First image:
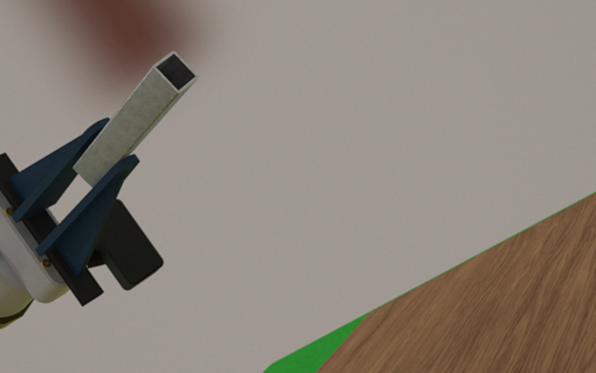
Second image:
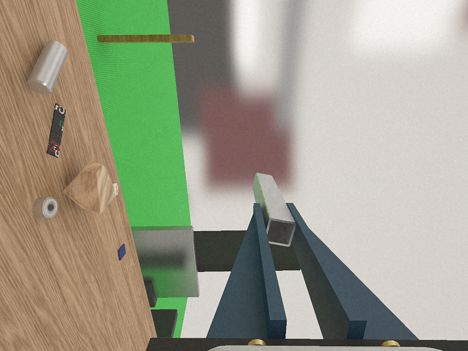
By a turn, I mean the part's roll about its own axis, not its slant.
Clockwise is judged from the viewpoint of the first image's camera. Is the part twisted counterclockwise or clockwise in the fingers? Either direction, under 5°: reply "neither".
counterclockwise
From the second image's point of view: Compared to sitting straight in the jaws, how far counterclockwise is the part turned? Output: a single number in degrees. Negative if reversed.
-11.9
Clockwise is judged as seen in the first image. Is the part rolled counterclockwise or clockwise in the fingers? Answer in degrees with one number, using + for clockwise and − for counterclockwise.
-11.9
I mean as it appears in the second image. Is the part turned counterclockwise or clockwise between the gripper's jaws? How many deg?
11.9° clockwise
